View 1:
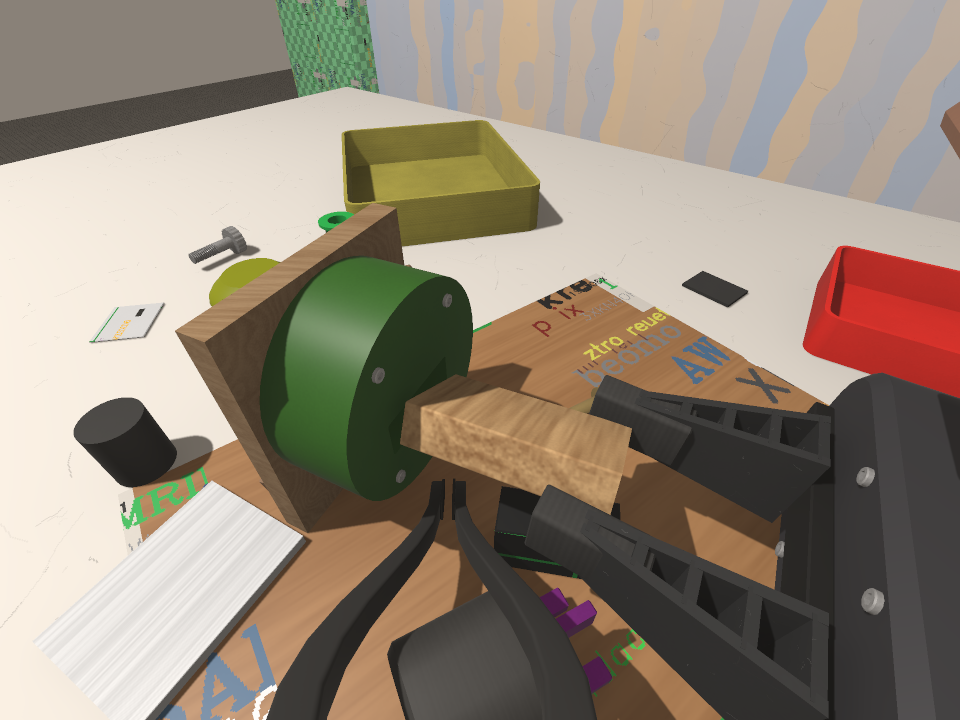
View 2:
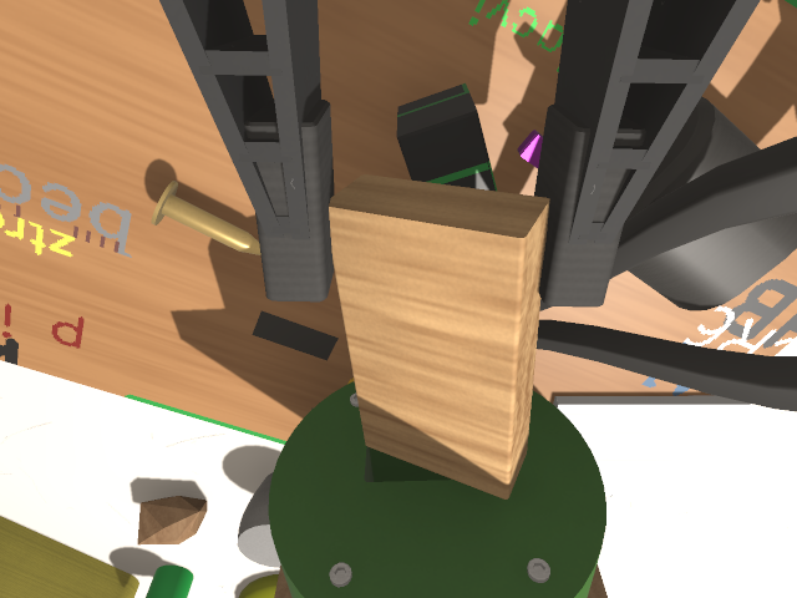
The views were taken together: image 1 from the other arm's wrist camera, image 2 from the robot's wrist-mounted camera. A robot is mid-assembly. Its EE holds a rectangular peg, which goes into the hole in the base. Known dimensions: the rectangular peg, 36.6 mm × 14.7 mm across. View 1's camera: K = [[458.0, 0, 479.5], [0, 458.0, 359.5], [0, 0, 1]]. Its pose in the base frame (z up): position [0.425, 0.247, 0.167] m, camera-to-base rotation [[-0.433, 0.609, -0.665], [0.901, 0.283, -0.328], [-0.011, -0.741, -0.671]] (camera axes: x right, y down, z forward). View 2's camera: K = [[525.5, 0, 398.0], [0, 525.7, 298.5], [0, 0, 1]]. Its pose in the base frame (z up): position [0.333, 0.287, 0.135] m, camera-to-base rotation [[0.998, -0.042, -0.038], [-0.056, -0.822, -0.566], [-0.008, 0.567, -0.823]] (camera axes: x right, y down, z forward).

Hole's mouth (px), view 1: (420, 403)
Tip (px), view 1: (430, 406)
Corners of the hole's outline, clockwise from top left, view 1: (445, 355), (447, 384), (394, 455), (387, 426)
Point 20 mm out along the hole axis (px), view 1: (472, 422)
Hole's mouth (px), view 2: (439, 454)
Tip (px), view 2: (444, 447)
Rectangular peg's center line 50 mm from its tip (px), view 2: (435, 273)
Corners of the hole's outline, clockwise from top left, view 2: (367, 433), (508, 429), (519, 477), (364, 482)
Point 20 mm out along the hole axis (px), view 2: (438, 397)
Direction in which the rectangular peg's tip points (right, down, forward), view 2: [0.08, 0.81, 0.57]
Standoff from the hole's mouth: 5 mm
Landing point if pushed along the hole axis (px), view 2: (444, 460)
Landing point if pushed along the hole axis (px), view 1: (418, 401)

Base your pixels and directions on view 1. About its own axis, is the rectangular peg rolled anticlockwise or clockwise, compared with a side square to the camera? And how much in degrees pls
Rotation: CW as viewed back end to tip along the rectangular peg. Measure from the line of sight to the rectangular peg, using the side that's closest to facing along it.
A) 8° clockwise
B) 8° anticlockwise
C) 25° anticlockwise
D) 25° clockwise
C

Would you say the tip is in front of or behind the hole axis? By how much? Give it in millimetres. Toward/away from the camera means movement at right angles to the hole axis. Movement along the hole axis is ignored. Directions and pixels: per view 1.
In front, 2 mm

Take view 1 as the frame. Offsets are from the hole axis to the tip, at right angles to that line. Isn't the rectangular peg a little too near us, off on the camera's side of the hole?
Yes

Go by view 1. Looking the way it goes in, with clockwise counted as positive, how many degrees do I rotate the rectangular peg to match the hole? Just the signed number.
-28

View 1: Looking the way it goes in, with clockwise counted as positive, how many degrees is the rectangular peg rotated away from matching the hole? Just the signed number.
+28

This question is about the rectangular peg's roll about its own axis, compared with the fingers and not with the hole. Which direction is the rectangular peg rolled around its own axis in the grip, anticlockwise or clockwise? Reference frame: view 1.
Clockwise

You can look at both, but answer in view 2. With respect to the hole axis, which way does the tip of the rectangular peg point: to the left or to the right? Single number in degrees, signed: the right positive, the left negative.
1
